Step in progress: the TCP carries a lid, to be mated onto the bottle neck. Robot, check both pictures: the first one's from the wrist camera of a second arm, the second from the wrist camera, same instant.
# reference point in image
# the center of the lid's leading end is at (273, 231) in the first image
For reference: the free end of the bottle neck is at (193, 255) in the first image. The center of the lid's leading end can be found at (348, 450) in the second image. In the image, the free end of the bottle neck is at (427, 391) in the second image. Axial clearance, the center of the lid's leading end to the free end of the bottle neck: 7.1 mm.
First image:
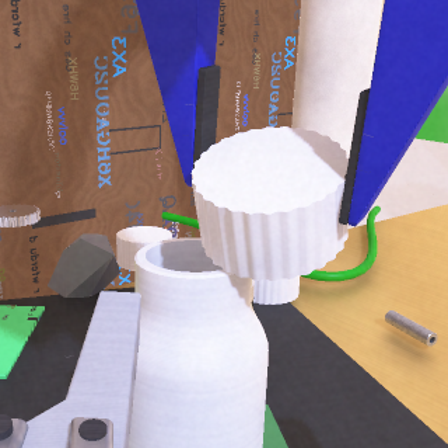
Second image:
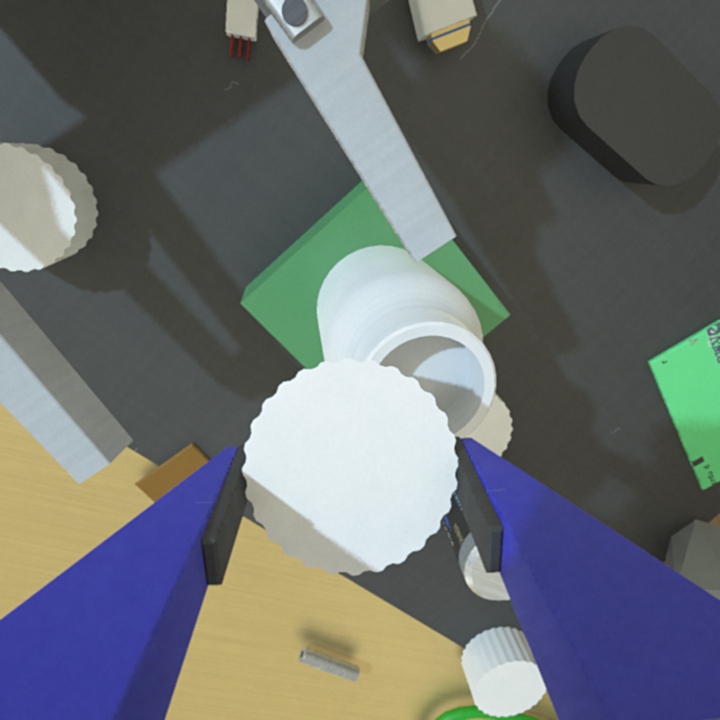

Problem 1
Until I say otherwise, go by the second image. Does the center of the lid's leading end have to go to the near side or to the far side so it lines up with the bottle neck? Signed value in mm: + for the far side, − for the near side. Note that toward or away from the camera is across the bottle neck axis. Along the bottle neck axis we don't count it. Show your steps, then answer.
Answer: The second image: leading end at (348, 450), bottle neck at (427, 391)
The first image: leading end at (273, 231), bottle neck at (193, 255)
Let g be the gap along the axis, d the offset away from the second image's camera, and s the offset to the right in the second image
s ≈ -20.1 mm
In the second image it looks 2.5 mm out along the axis: 0.47 g + 0.87 d + 0.16 s = 2.5
In the first image it looks 6.2 mm out along the axis: 0.95 g + 0.32 d + 0.07 s = 6.2
Solving: g = 7.1 mm, d = 2.7 mm
So: -2.7
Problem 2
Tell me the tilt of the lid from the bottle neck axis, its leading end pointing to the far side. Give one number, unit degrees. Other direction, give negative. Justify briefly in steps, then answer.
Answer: Leading end at (348, 450)
10 mm back along its center line: (350, 457)
If it were straight, that would be at (353, 476)
The difference has a component of 17.2 px to the near side
At about 4.57 px/mm, that's 17.2 / 4.57 = 3.8 mm
Its rear end leans asin(3.8 / 10) = 22° that way, so its leading end points to the far side
So: 22
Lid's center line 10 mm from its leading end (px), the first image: (271, 199)
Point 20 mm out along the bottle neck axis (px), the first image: (194, 179)
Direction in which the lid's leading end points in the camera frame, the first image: [0.15, 0.74, 0.65]
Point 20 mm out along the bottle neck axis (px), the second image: (453, 435)
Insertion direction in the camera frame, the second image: [-0.12, -0.35, 0.93]
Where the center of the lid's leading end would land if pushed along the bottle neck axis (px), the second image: (345, 433)
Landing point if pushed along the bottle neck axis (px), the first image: (271, 258)
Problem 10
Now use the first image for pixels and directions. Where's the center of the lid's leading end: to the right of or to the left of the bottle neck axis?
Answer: Right
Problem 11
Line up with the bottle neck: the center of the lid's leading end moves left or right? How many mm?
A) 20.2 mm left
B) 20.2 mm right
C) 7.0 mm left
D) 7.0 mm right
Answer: A
